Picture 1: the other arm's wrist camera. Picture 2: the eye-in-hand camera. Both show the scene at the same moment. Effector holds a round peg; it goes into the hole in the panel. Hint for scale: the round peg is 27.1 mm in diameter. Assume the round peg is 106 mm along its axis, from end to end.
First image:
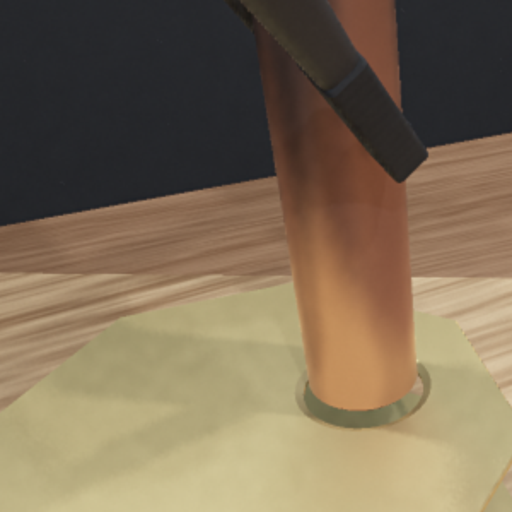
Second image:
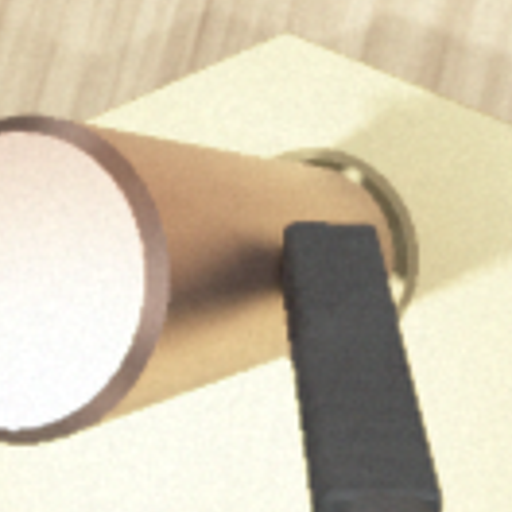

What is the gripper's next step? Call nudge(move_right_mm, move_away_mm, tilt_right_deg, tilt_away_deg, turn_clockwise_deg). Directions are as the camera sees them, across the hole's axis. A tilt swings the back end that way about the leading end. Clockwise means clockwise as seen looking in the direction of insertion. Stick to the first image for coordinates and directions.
nudge(-0.2, -0.1, 0, 0, 0)
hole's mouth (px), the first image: (363,386)
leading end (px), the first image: (363,380)
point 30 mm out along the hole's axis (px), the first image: (351,285)
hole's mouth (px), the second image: (314,253)
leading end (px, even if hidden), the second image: (311,252)
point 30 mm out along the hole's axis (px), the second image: (263,258)
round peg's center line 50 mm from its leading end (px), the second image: (217,259)
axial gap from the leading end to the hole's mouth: 1.8 mm
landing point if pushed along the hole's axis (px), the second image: (314,252)
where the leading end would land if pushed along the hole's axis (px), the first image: (364,386)
